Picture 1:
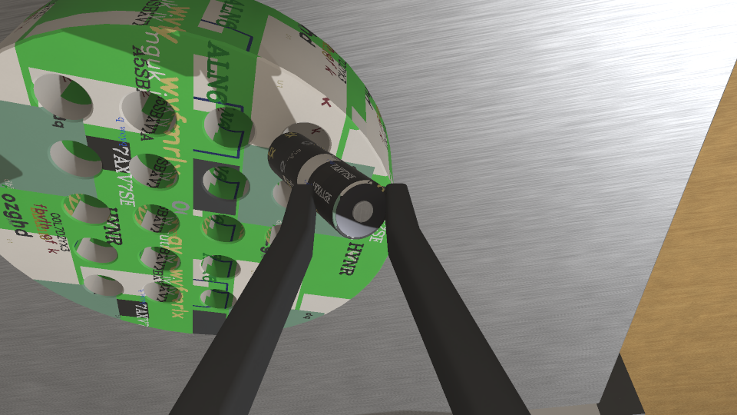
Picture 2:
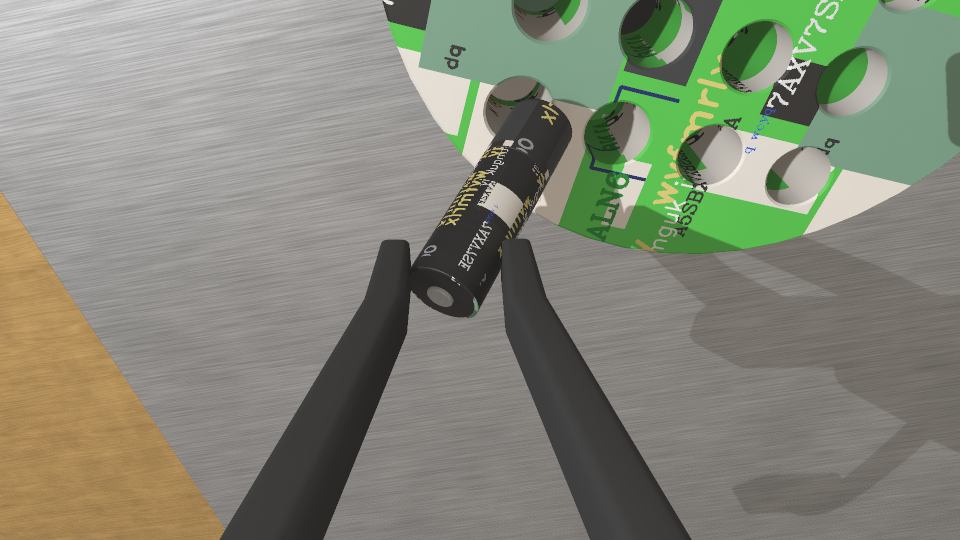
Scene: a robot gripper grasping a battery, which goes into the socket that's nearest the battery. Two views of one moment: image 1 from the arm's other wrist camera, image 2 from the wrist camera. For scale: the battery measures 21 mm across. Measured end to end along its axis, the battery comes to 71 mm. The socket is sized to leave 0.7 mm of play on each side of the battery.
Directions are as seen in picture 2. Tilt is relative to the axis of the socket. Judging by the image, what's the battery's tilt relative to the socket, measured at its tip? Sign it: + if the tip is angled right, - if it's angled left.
31°
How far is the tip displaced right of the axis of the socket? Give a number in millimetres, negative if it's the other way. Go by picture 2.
+6
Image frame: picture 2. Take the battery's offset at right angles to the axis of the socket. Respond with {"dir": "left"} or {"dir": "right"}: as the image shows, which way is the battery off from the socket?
{"dir": "right"}
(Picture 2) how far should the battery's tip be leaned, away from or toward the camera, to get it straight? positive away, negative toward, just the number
+13°
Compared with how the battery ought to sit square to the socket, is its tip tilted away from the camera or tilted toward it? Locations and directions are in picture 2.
Toward it
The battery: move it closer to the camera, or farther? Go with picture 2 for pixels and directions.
Closer
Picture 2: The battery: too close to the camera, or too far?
Too far
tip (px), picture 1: [290, 155]
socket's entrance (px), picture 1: [305, 143]
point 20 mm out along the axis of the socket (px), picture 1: [302, 172]
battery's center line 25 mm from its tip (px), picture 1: [311, 171]
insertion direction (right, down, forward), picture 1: [-0.03, -0.71, 0.70]
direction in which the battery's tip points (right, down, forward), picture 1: [-0.47, -0.35, 0.81]
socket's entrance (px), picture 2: [519, 112]
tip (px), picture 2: [541, 125]
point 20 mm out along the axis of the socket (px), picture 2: [525, 135]
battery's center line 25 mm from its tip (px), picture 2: [509, 178]
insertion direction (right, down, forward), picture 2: [-0.03, -0.55, 0.83]
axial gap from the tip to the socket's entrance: 10 mm
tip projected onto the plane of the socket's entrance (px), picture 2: [538, 114]
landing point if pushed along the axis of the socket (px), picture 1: [292, 141]
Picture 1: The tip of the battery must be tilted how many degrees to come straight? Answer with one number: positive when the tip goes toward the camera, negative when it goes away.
+26°
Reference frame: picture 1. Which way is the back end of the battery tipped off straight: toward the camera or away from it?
The back end is tipped toward the camera.
